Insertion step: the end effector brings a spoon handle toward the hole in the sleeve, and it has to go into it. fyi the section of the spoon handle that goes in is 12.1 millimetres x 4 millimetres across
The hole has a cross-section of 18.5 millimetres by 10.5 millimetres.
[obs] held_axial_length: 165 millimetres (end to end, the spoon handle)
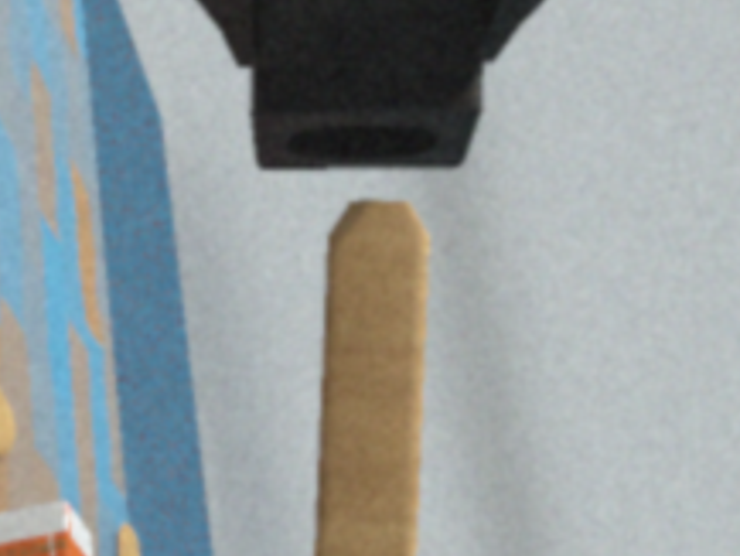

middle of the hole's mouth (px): [361, 143]
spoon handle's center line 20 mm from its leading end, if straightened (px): [374, 370]
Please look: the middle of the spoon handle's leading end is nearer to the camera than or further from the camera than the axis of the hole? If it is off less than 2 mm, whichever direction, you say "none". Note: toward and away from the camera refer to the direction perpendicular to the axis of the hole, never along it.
nearer
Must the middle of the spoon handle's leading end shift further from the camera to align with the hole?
yes
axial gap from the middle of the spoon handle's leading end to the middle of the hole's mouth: 9 mm
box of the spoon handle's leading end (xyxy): [348, 200, 410, 207]
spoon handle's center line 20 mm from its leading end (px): [372, 370]
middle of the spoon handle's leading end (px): [379, 203]
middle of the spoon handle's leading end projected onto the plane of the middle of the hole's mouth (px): [381, 131]
